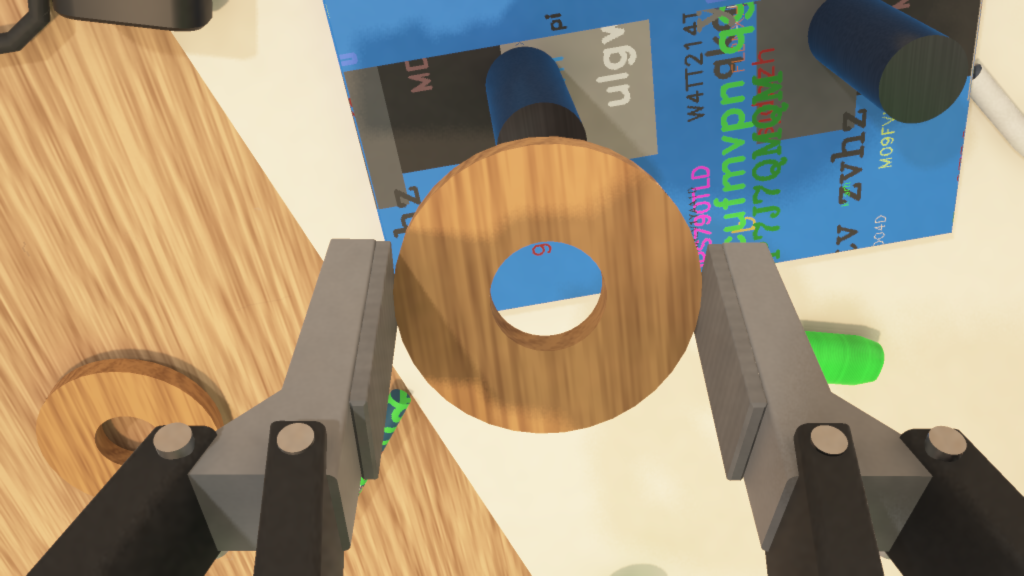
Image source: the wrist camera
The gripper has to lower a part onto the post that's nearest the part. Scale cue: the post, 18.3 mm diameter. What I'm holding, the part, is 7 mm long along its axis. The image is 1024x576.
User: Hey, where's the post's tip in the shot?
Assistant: (542, 146)

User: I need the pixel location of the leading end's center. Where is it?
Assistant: (545, 283)

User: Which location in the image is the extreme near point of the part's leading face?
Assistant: (508, 141)

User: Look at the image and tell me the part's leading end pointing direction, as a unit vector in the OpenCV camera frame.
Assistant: [-0.03, -0.35, 0.94]

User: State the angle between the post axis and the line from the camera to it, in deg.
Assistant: 23

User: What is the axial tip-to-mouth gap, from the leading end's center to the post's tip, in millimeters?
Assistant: 34.3

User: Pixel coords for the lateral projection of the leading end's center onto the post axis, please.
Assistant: (565, 224)

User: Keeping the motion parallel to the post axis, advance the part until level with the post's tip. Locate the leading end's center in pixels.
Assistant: (526, 198)

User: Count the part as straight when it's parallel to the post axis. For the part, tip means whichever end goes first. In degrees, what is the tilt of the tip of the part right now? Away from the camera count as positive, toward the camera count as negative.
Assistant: +12°

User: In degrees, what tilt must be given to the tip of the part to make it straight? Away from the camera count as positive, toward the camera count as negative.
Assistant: -12°

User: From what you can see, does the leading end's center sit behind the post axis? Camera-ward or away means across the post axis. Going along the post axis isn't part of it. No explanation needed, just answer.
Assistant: yes
